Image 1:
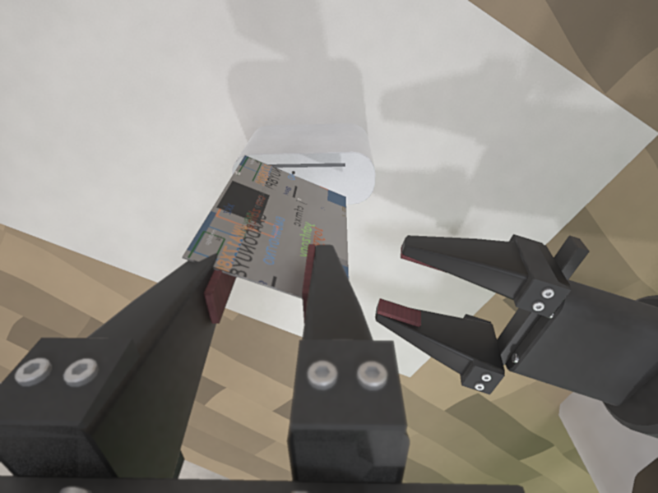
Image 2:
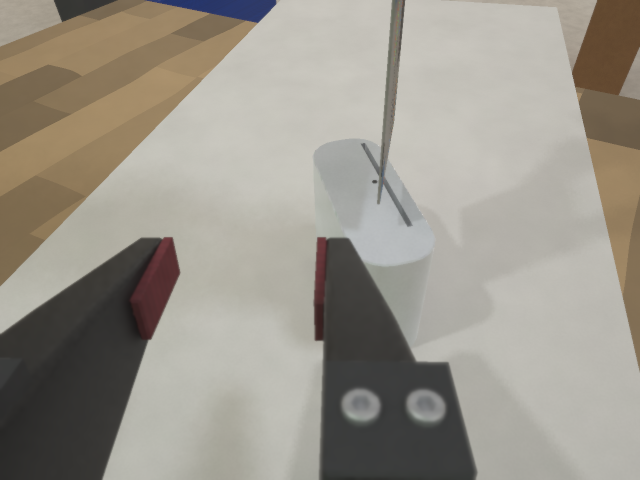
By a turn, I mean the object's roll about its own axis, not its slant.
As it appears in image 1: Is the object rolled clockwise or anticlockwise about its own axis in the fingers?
clockwise
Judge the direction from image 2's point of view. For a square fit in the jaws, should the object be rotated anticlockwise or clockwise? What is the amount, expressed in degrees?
anticlockwise, 24°
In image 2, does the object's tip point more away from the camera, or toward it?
away
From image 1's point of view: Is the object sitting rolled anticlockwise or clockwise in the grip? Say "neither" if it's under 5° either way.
clockwise
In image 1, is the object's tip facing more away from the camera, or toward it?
away
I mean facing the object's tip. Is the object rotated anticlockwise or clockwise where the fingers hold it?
anticlockwise
